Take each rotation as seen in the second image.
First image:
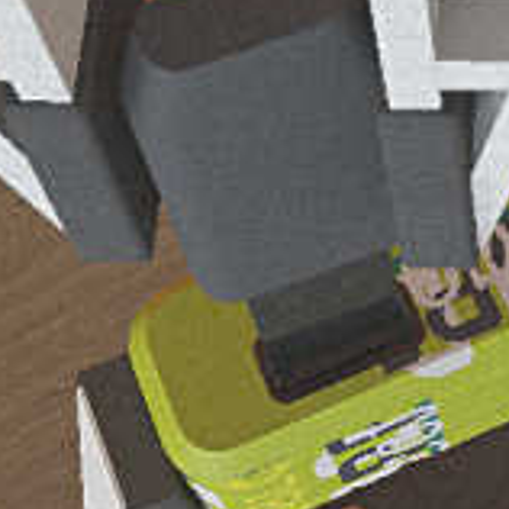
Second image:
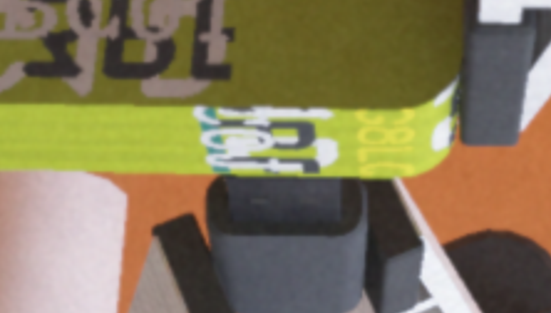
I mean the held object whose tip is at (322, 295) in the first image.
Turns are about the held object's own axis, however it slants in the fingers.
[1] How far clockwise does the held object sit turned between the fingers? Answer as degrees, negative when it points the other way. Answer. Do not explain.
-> 24
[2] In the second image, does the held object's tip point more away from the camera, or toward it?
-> Toward
